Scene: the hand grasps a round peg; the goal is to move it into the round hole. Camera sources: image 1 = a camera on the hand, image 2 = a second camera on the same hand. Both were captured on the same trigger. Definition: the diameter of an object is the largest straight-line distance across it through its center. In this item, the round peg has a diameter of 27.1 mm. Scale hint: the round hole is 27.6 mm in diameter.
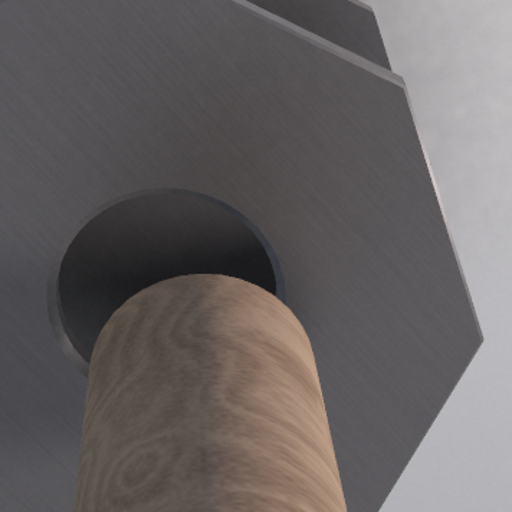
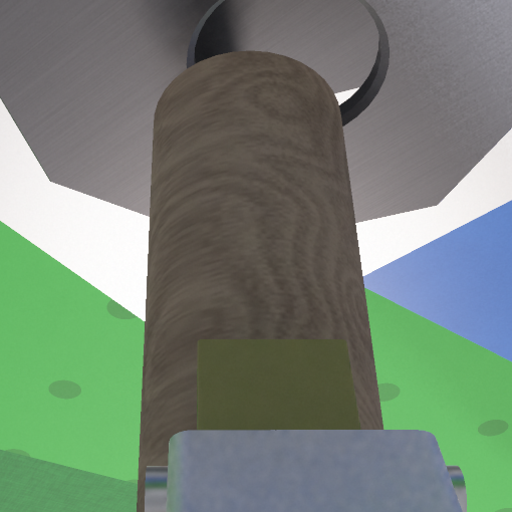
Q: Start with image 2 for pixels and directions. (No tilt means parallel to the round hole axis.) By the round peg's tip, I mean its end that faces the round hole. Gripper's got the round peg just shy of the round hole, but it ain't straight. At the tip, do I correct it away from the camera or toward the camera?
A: Away
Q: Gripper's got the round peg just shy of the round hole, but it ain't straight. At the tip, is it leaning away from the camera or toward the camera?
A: Toward
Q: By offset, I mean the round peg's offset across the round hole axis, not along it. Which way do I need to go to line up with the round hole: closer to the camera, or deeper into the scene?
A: Closer to the camera.
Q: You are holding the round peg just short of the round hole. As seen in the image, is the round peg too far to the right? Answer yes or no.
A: No
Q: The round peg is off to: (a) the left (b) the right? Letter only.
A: a
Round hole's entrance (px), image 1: (166, 300)
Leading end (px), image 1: (202, 377)
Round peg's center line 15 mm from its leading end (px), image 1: (205, 444)
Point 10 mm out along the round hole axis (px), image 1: (162, 336)
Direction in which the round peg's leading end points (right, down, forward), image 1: [-0.04, -0.30, 0.95]
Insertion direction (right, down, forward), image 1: [0.00, -0.30, 0.96]
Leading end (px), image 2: (247, 127)
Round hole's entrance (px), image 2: (287, 64)
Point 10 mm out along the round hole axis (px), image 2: (292, 108)
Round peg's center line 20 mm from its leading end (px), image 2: (252, 230)
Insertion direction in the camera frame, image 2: [-0.02, -0.76, 0.65]
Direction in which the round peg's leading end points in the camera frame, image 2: [-0.02, -0.78, 0.62]
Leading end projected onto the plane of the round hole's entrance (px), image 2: (245, 89)
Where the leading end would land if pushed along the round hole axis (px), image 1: (203, 343)
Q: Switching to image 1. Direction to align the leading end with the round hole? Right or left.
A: Left
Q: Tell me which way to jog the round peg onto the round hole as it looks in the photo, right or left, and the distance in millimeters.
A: Left, 5.0 millimeters
